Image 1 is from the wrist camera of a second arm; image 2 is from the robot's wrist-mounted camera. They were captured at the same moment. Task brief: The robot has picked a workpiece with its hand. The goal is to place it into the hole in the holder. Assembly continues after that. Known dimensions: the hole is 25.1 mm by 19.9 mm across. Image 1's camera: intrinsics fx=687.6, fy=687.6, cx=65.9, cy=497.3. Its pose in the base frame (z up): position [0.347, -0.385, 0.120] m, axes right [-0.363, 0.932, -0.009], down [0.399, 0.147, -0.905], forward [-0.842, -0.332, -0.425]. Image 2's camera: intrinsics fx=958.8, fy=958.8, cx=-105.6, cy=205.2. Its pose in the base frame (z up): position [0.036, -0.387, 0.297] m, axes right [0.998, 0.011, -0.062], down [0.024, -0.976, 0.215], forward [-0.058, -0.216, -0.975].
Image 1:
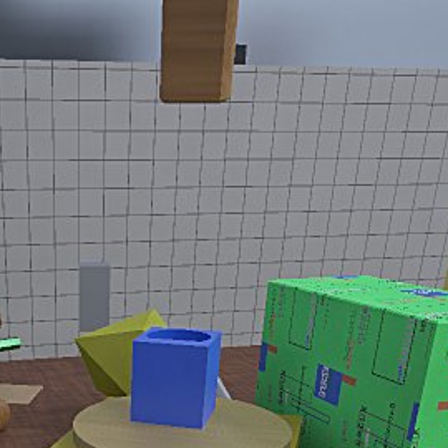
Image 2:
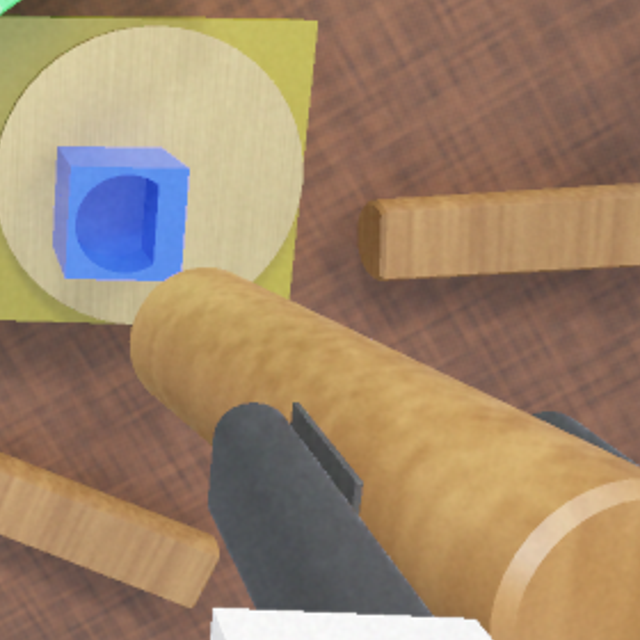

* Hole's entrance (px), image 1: [178, 335]
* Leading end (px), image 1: [194, 100]
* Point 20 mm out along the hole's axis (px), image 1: [181, 282]
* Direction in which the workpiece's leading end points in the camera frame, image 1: [0.05, 0.79, 0.61]
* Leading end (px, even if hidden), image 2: [195, 336]
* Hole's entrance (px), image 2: [126, 224]
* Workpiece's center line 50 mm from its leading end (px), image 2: [397, 467]
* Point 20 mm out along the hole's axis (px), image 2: [141, 245]
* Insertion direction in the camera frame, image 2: [0.06, -0.22, 0.97]
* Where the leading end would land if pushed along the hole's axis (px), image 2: [116, 223]
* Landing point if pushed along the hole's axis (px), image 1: [180, 334]
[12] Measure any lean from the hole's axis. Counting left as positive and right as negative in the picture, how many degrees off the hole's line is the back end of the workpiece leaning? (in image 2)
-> -13°
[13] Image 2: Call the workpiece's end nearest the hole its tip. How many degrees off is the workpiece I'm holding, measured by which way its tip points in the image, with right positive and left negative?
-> -13°
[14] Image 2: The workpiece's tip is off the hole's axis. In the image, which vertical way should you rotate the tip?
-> Up
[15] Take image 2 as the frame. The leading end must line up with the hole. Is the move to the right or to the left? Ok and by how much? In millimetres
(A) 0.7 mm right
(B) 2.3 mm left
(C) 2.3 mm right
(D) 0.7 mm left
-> C
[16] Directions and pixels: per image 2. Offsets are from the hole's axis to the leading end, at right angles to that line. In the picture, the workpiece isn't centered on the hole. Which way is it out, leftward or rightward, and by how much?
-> Leftward, 2.3 mm
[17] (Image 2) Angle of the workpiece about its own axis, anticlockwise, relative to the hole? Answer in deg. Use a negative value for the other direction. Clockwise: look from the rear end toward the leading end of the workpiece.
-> 0
